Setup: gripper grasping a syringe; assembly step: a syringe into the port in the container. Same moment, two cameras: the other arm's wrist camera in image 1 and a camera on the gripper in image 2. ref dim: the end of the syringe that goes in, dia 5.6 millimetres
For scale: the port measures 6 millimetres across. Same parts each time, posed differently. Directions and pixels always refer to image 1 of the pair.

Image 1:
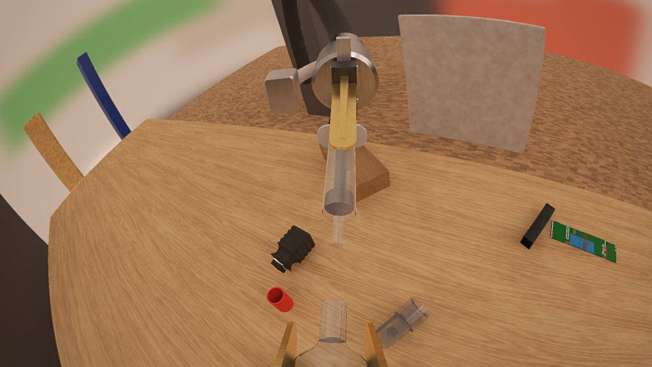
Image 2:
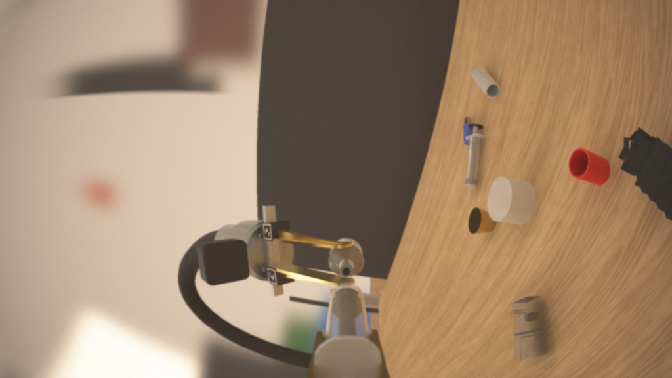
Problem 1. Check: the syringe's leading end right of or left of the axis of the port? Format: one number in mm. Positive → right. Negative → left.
0.0

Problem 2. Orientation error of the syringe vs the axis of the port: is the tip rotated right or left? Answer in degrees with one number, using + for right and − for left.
0

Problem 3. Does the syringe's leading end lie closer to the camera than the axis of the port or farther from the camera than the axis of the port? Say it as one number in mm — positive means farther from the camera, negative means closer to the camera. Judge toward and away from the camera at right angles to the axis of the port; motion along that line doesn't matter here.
0.0
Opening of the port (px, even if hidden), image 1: (334, 302)

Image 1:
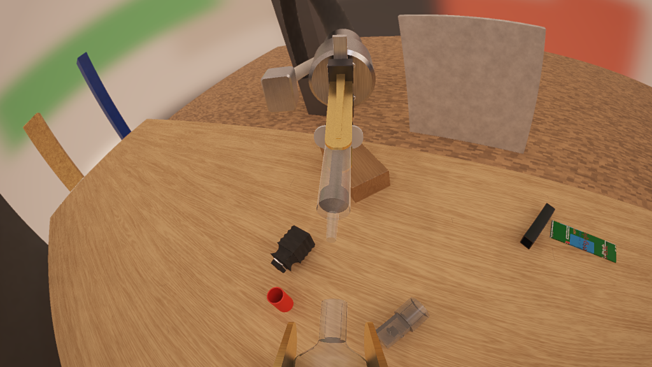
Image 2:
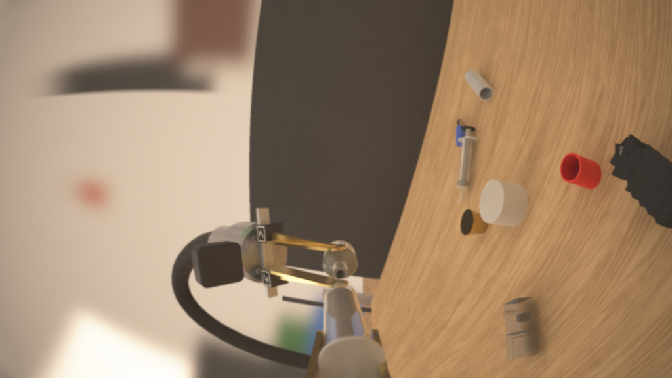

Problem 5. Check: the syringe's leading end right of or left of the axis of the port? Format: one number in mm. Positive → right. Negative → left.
-2.9

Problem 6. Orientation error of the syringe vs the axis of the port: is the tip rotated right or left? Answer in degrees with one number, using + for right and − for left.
0

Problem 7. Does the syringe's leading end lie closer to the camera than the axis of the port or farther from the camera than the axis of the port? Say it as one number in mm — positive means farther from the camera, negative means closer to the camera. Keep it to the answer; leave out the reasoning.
-0.9
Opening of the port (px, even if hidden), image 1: (334, 302)

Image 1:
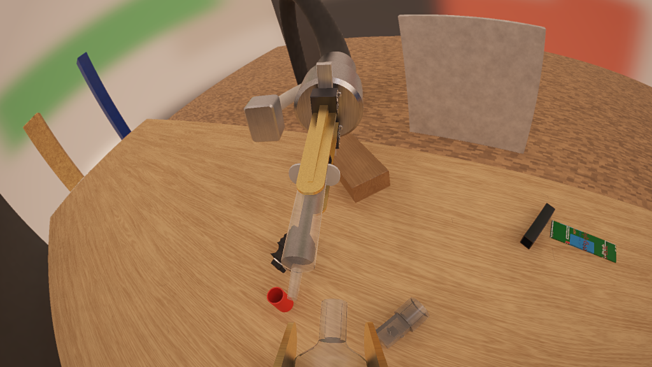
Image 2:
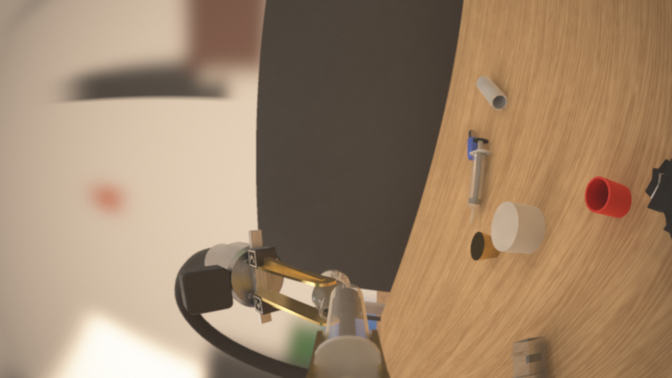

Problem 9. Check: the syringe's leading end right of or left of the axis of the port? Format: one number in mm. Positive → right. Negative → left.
-17.7

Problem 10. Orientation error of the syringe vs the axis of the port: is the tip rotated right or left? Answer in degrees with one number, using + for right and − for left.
-2

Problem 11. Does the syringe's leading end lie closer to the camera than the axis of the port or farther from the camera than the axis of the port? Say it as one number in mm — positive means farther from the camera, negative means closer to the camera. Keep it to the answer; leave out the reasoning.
+14.8
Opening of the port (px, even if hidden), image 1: (334, 302)
